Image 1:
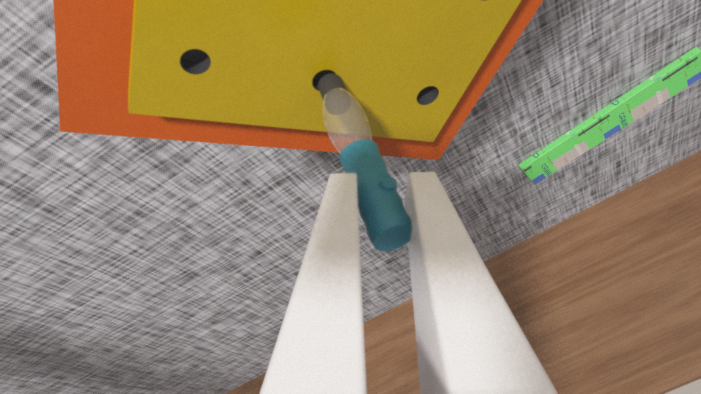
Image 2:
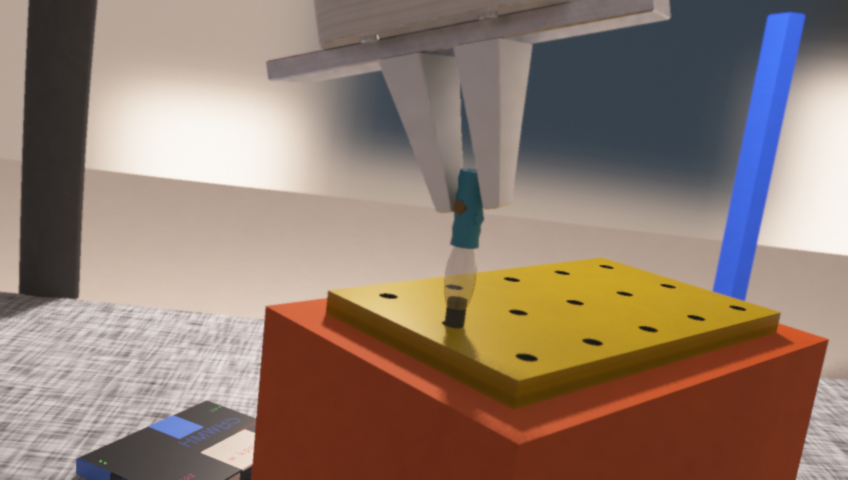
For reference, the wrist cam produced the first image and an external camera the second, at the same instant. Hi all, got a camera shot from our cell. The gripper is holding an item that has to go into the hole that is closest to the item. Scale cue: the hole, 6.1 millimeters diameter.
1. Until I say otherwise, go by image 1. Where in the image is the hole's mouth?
(324, 80)

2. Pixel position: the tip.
(329, 83)

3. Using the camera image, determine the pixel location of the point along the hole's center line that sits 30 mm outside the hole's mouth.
(363, 173)

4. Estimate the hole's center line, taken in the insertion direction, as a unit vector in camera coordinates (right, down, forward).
[-0.28, -0.74, 0.61]

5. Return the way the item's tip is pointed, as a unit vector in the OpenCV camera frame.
[-0.27, -0.75, 0.61]

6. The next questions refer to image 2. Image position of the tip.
(454, 325)

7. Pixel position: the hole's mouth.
(451, 324)

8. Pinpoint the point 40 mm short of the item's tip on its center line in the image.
(471, 189)

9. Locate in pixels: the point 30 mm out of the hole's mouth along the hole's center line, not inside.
(465, 223)

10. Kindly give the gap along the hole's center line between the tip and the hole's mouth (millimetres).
0 mm

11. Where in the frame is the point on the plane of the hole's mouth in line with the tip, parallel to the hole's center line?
(454, 325)

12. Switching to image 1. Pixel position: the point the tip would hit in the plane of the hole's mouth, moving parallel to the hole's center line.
(329, 83)

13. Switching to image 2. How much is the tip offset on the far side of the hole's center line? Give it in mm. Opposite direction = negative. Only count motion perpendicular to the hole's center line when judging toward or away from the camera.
-1

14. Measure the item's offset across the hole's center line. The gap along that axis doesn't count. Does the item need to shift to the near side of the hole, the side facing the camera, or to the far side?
far

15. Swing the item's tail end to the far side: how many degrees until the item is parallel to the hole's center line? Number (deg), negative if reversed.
0

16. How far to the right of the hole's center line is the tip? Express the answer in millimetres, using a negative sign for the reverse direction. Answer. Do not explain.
1

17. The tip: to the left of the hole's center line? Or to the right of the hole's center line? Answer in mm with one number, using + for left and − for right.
-1

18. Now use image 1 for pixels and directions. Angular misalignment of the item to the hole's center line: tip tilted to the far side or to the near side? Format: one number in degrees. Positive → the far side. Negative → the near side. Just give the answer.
0
